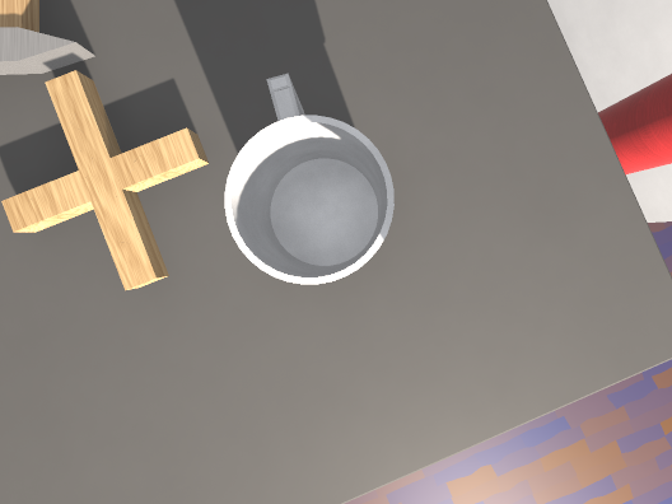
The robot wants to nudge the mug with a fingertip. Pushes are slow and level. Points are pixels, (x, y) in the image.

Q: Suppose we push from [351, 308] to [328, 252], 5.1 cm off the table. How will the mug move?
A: It slides along with almost no turn.
